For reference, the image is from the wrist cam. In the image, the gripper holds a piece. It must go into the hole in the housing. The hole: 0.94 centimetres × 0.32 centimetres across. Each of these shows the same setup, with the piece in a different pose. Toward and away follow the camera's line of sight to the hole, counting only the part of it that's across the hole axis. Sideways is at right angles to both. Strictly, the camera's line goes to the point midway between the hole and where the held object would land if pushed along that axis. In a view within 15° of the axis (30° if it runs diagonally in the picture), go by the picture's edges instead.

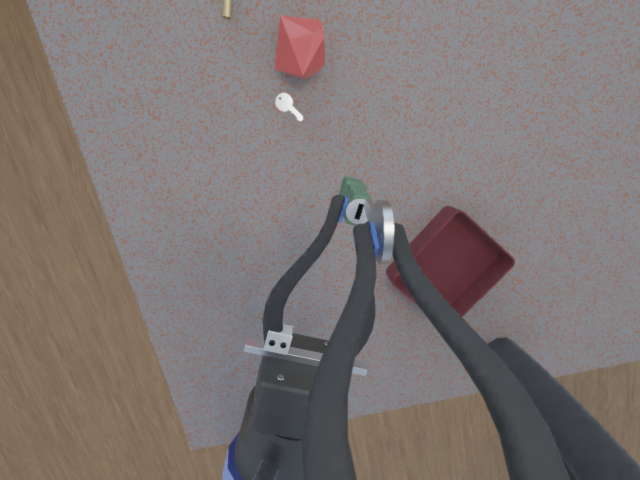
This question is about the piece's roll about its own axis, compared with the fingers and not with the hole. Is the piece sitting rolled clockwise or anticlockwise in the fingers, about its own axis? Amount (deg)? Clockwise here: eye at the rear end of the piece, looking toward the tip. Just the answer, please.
0°

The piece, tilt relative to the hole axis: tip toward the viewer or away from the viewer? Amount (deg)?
0°

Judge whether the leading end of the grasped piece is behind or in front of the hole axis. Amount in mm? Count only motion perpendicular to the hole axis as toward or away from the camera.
in front, 4 mm

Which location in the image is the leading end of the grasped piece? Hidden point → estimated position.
[366, 205]

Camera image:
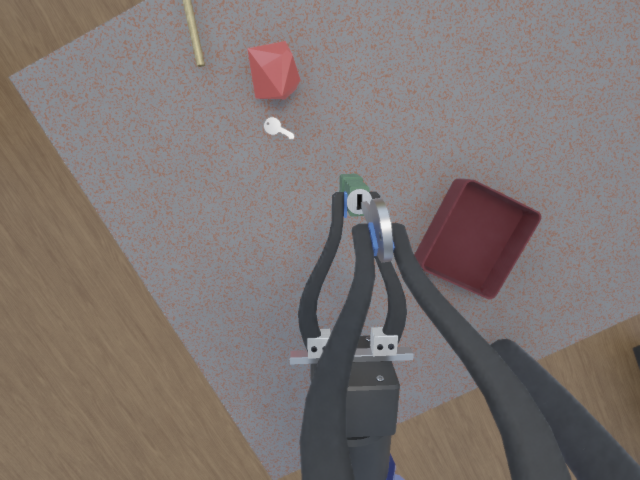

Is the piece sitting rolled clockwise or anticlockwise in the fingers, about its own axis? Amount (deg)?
anticlockwise, 8°

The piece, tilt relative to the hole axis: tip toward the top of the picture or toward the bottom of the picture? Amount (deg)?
0°

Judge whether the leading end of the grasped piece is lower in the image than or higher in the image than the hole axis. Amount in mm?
0 mm

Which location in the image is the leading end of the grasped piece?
[364, 208]
